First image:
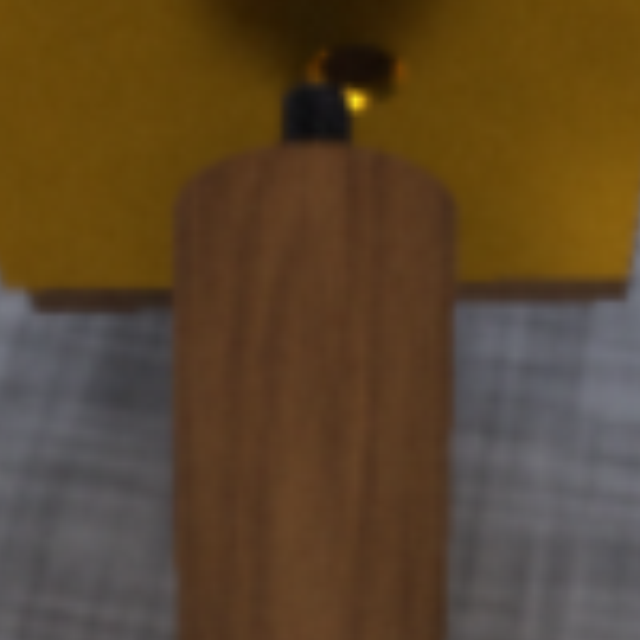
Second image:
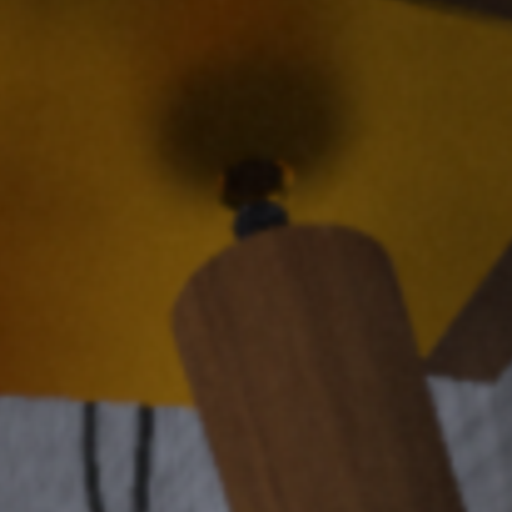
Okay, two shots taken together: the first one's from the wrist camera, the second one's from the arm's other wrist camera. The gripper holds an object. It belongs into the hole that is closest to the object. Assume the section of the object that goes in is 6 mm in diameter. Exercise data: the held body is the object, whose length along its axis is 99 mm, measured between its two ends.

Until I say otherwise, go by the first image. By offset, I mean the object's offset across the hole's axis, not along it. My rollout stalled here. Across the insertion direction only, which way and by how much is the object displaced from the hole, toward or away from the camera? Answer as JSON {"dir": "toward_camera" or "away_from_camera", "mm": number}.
{"dir": "away_from_camera", "mm": 1.9}
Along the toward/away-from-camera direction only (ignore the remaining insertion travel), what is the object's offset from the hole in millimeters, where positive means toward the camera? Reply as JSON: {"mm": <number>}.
{"mm": -1.9}
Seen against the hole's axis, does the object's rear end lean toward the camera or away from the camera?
Away
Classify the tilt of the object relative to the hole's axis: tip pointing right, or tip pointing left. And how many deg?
0°
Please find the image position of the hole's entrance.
(357, 76)
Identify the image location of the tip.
(316, 100)
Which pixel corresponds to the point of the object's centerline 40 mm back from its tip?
(311, 567)
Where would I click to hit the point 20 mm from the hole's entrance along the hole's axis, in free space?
(357, 282)
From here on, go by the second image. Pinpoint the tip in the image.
(259, 219)
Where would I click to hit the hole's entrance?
(255, 185)
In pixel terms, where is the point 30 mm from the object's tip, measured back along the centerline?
(332, 460)
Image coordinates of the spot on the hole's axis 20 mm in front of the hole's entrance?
(285, 338)
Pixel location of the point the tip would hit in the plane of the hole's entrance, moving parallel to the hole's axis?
(258, 211)
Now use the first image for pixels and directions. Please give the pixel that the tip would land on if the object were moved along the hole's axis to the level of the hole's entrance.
(316, 90)
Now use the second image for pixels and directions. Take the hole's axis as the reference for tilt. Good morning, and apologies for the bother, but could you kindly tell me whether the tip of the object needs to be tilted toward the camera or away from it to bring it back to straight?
Away
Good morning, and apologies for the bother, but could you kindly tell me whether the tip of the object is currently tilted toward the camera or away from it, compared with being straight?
Toward
